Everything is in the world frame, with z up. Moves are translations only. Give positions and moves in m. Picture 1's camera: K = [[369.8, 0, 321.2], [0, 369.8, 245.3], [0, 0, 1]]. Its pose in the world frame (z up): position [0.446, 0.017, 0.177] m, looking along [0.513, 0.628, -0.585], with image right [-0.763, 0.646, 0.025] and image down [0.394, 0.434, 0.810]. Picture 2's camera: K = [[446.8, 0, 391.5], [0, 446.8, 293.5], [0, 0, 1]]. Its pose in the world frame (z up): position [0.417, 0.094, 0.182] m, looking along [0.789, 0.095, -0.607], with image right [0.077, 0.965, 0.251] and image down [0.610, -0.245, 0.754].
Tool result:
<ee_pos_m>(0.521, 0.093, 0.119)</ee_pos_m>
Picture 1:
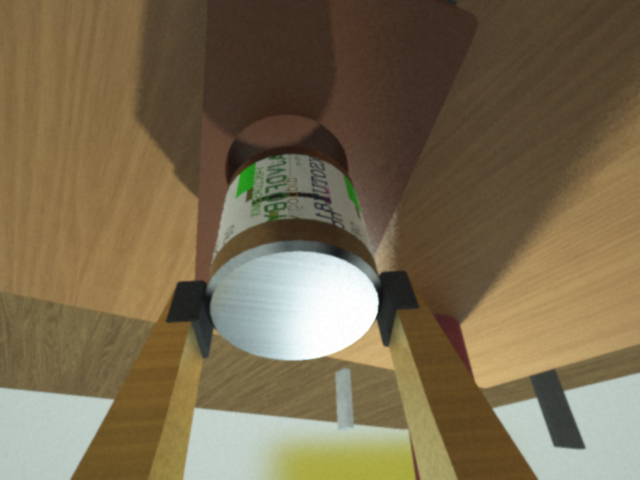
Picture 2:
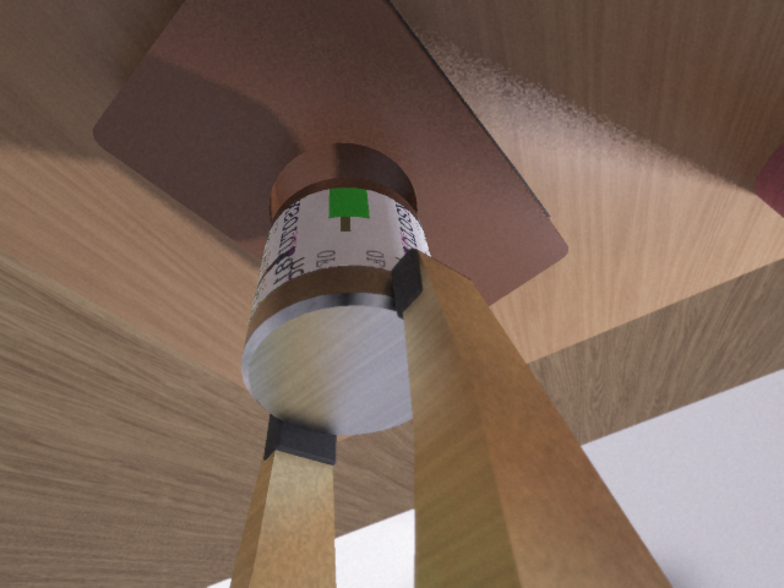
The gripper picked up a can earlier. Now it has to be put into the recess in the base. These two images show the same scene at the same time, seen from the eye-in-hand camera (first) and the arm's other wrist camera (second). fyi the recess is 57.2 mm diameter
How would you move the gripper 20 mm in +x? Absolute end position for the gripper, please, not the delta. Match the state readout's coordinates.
(0.541, 0.093, 0.119)
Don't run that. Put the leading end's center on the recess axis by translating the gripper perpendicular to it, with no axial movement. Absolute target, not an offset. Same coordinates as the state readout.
(0.522, 0.092, 0.119)
